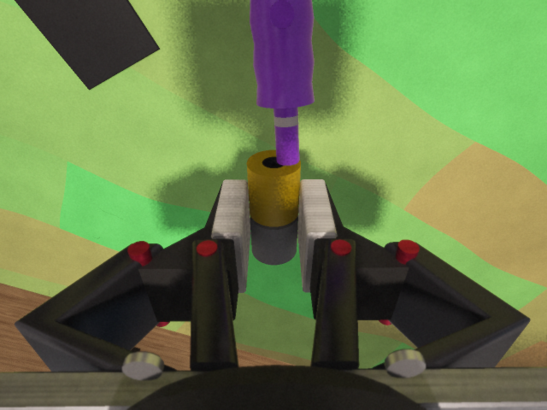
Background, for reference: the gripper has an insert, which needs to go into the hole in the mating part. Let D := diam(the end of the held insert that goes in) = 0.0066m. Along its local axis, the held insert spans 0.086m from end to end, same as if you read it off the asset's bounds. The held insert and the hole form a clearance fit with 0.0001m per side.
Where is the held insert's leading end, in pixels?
[288, 161]

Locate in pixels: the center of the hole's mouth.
[273, 162]

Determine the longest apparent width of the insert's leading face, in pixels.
23 px

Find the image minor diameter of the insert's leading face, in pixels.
8 px

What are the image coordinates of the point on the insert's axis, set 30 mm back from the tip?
[282, 48]

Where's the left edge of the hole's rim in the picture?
[262, 162]

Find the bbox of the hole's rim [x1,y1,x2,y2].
[262, 156, 285, 168]

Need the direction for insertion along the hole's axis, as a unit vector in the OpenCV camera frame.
[0.00, 0.81, 0.58]

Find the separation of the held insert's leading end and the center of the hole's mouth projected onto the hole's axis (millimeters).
1 mm

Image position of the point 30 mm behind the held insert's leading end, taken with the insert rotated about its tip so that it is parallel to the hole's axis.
[290, 50]

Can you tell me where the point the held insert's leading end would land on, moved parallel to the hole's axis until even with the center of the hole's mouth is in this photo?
[288, 163]

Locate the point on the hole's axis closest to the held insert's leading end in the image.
[273, 160]

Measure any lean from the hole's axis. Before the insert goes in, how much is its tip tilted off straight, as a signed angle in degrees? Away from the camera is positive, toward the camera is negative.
-8°

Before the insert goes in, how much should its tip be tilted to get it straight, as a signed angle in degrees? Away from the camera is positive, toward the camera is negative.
+8°

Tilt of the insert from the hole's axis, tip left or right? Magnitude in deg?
Right, 4 degrees
